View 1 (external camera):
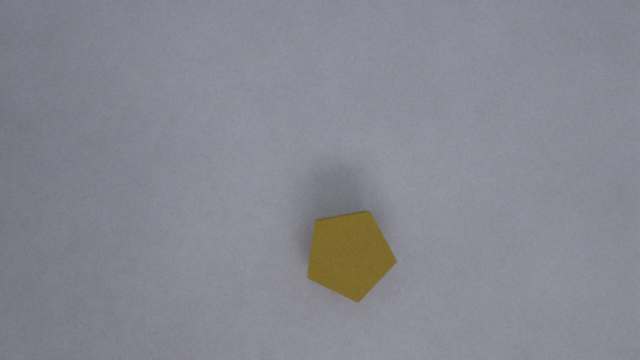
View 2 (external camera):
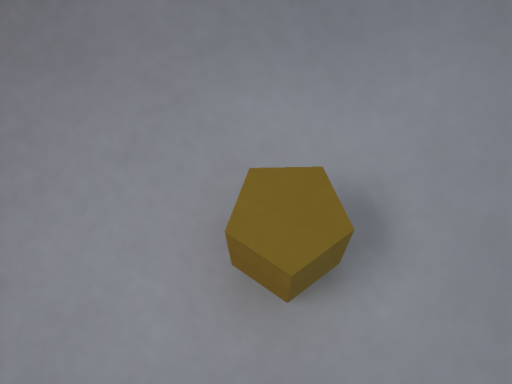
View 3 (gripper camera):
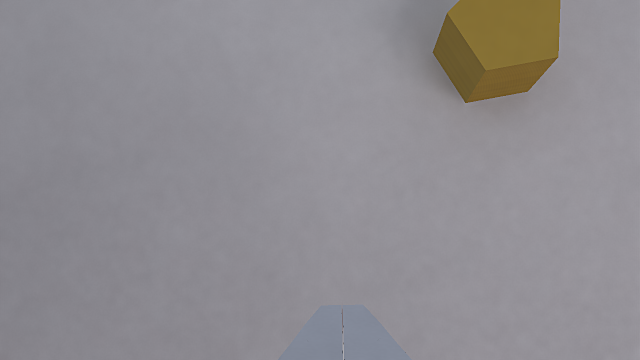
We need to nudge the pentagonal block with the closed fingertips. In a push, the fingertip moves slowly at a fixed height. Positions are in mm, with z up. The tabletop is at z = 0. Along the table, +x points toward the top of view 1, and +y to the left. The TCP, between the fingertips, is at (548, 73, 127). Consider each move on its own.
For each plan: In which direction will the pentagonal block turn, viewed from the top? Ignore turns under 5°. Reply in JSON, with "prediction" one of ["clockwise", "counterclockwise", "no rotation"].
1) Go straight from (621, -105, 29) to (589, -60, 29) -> {"prediction": "clockwise"}
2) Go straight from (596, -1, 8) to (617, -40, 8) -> {"prediction": "clockwise"}
